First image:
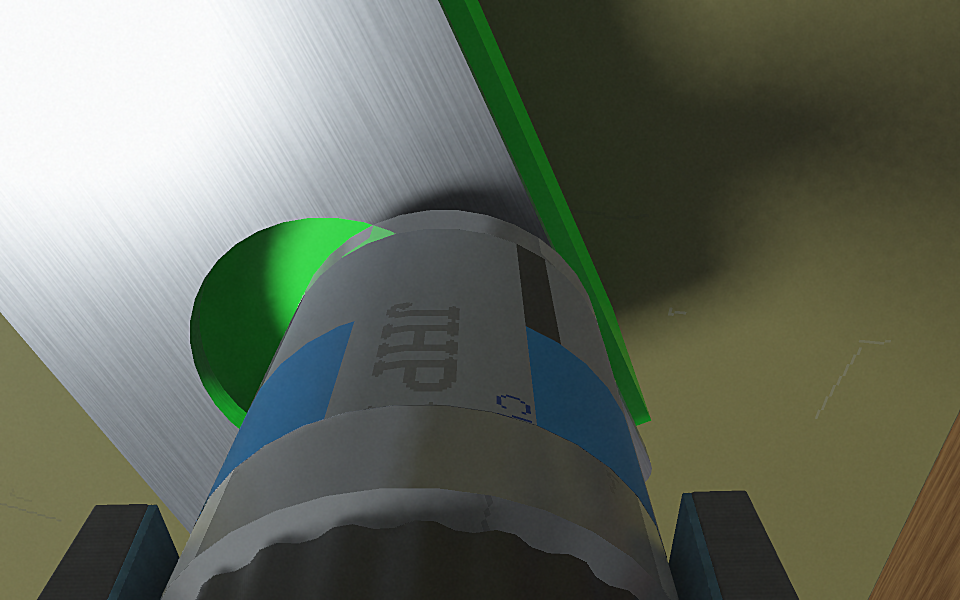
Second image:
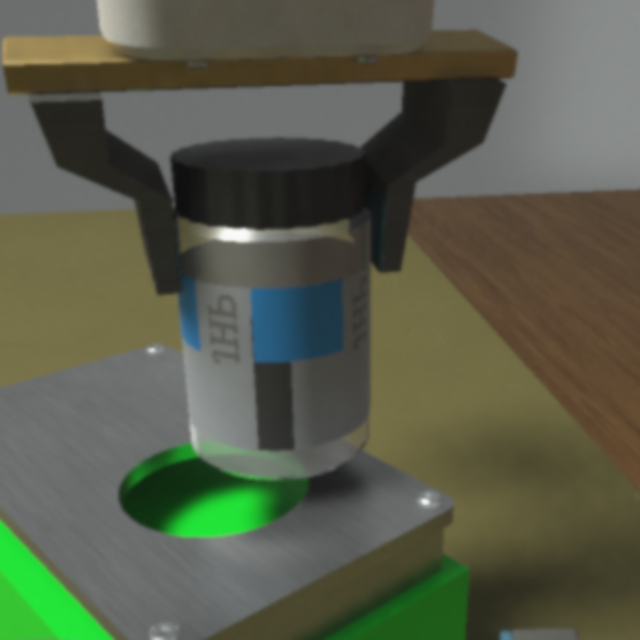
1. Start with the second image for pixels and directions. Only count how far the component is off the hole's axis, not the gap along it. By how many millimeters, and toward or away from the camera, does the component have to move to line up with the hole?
8.1 mm toward the camera.
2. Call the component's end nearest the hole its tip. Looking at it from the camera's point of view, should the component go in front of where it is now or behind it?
front
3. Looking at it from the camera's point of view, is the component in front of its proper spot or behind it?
behind
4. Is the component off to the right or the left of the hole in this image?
The right
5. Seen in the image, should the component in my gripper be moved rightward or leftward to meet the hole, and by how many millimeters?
Leftward, 17.5 mm
